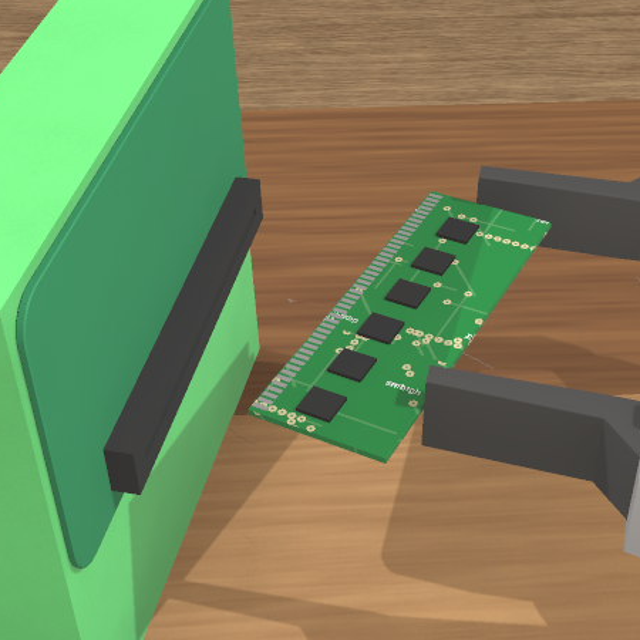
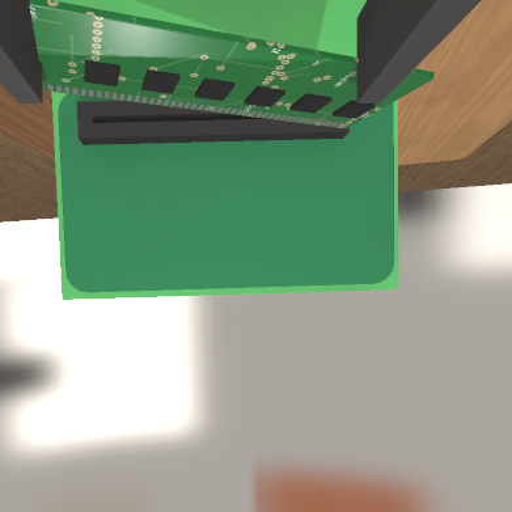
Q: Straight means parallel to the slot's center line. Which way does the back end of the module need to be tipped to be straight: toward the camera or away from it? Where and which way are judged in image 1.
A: The back end needs to be tipped away from the camera.
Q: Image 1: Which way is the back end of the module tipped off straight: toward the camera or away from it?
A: The back end is tipped toward the camera.
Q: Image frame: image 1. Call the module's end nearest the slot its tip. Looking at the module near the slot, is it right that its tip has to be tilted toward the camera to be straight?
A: Yes
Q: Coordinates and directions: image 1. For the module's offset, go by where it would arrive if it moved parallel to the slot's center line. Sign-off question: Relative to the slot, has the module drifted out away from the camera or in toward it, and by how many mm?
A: In toward the camera, 7.1 mm
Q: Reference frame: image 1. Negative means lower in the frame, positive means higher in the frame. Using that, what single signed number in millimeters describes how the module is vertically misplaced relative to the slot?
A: +11.5 mm
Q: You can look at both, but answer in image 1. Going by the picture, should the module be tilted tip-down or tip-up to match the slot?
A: tip-down
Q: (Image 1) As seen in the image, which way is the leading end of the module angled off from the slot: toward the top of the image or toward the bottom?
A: top
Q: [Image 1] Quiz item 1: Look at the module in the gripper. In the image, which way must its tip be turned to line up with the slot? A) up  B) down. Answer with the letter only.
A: B
